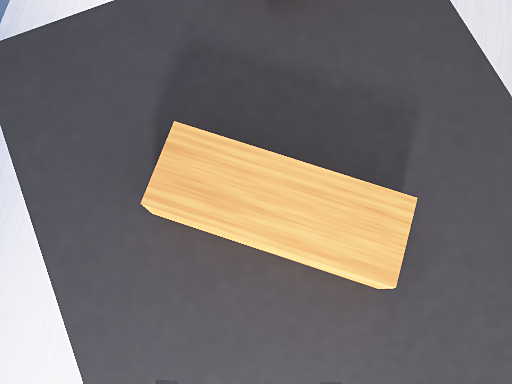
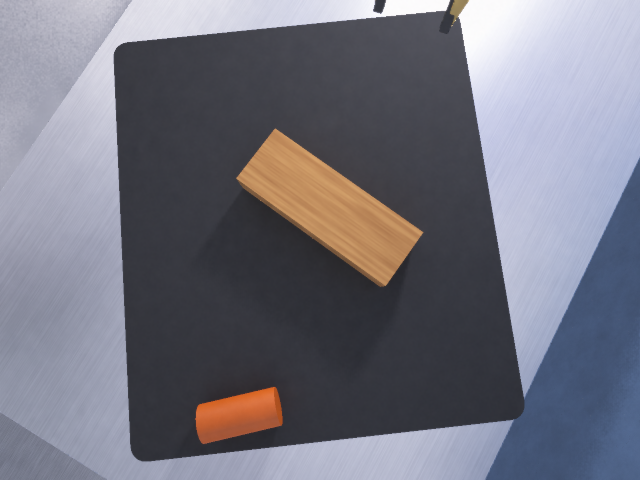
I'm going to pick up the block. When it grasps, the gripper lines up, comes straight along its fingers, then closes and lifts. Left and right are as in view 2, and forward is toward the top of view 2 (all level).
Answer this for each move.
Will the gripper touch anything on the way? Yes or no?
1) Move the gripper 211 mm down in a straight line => Yes
